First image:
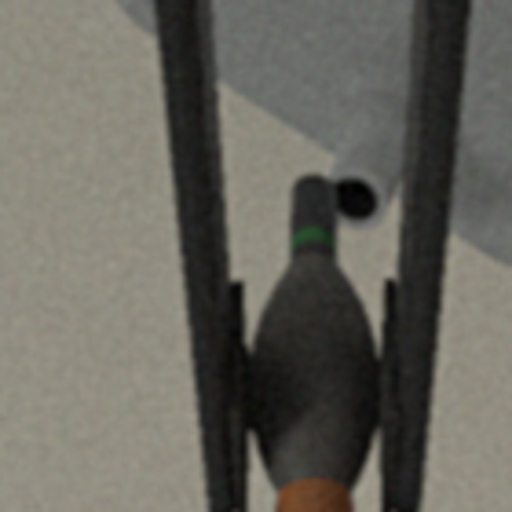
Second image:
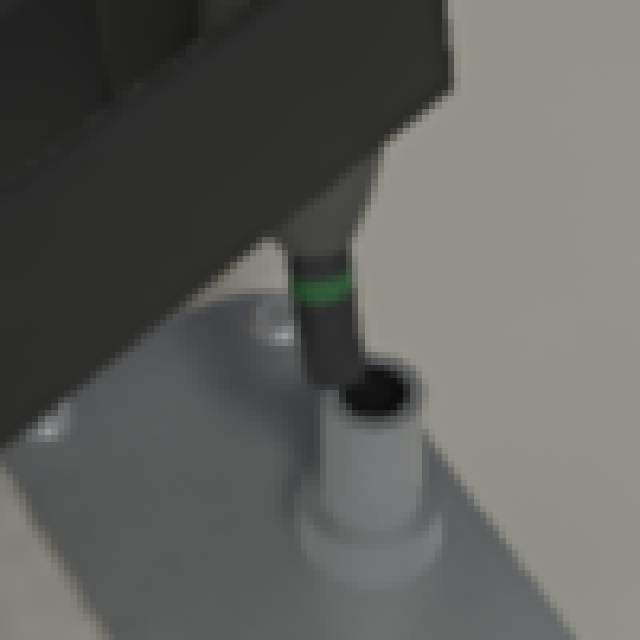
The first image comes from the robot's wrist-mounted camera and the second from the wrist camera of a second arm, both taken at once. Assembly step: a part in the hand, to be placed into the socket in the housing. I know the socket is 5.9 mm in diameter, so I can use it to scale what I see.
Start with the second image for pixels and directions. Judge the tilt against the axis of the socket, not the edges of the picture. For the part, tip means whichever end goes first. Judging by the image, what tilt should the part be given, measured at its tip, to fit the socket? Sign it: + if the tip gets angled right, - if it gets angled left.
-7°
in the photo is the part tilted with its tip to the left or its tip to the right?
right
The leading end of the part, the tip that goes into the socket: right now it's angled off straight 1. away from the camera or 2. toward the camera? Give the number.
2
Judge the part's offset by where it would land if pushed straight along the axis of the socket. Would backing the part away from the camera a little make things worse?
No
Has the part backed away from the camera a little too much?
No
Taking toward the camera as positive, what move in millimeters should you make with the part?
-8 mm
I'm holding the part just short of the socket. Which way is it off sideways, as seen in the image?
Left.
